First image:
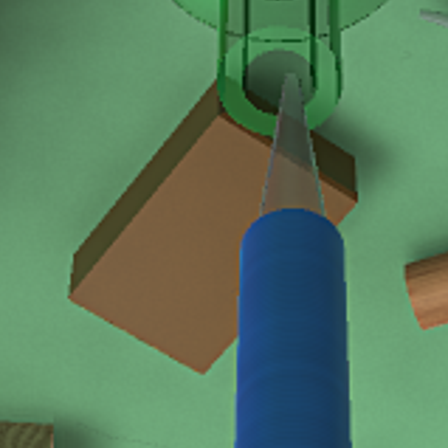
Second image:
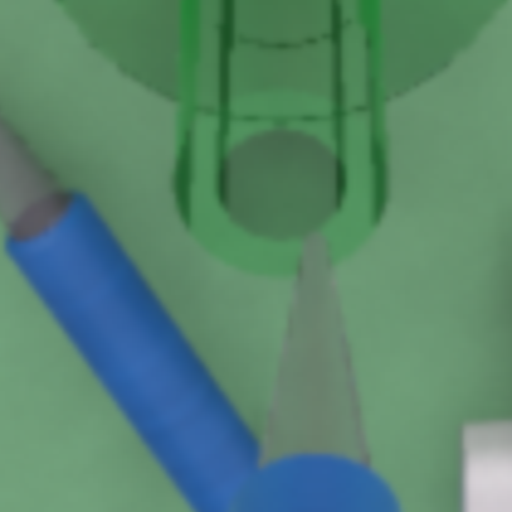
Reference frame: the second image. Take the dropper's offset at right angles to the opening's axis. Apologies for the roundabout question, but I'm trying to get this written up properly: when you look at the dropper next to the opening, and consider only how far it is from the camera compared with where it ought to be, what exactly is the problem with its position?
It's too far from the camera
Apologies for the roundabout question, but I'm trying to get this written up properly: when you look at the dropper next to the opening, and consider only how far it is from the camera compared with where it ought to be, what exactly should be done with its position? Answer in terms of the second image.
Move it closer to the camera
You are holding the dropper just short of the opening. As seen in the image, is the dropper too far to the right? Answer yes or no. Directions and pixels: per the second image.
Yes
